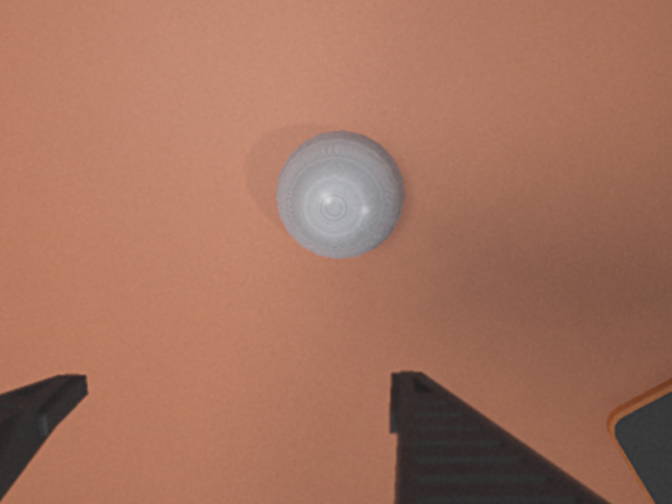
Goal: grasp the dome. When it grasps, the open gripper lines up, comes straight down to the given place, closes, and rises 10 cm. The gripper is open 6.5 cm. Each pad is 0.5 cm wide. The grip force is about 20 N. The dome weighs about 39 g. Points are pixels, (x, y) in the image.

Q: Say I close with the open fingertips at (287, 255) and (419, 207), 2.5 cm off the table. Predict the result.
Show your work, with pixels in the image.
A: Way in: clear.
The fingers overlap it by 0.4 cm from their tips.
They meet a corner or a slope.
That's too steep for friction to hold.
Answer: It slips out of the fingers as they lift.
